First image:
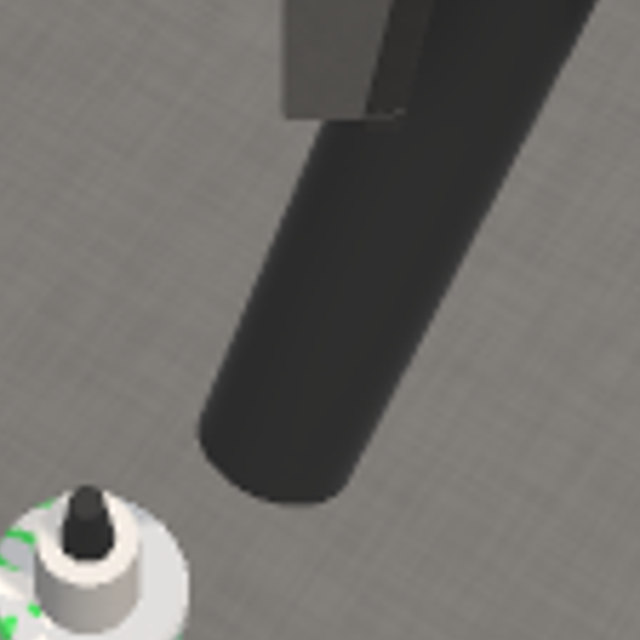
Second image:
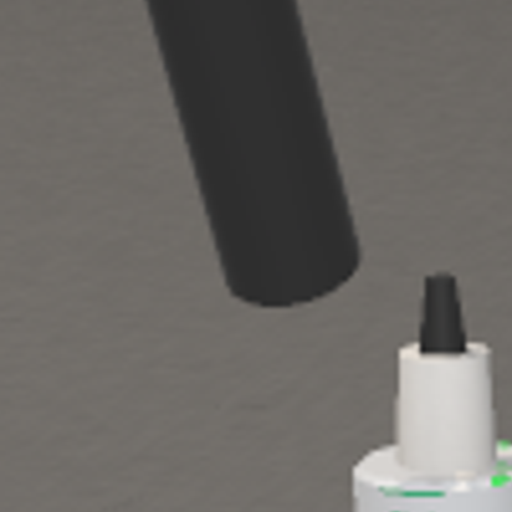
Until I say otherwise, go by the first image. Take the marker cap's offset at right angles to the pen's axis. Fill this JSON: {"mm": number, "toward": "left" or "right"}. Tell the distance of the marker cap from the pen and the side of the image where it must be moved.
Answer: {"mm": 12, "toward": "left"}
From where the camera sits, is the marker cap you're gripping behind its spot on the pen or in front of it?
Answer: Behind
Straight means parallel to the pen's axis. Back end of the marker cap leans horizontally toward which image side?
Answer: Right
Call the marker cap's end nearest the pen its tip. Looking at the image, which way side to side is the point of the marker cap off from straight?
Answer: Left
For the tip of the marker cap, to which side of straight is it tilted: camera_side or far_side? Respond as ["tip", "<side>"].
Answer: ["tip", "camera_side"]
